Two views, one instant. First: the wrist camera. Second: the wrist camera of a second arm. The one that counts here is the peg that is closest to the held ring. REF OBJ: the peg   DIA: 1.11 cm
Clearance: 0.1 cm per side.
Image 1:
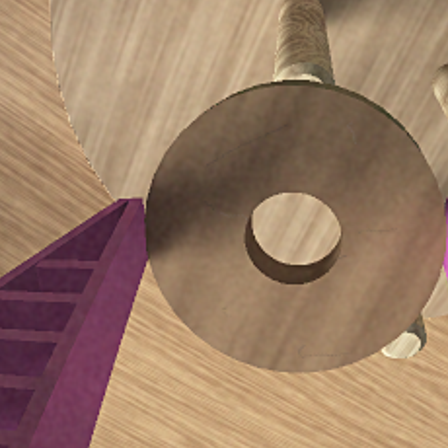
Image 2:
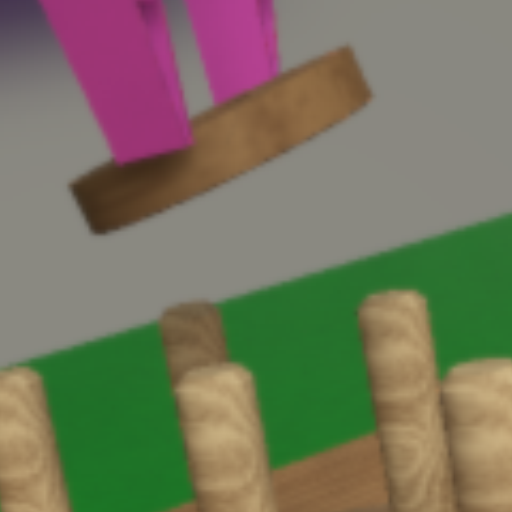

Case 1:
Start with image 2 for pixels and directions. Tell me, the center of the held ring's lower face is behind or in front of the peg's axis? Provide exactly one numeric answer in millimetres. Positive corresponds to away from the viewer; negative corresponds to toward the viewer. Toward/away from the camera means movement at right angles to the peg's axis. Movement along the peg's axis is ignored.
-4.0
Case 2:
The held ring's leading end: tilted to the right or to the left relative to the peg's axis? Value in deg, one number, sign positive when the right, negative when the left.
+15
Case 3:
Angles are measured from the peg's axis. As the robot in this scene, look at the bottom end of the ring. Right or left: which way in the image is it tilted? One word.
right
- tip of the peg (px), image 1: (304,95)
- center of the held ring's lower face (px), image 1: (296,222)
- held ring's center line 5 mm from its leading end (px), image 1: (294,234)
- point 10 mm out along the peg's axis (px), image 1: (305,118)
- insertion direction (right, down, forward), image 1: [0.00, -0.50, 0.87]
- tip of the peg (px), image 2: (211,370)
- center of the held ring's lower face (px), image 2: (231,166)
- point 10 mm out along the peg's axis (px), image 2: (197,300)
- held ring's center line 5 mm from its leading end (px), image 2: (215,131)
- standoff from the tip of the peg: 27.1 mm
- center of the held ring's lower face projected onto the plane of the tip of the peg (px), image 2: (269,365)
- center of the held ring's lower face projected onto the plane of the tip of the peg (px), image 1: (296,141)
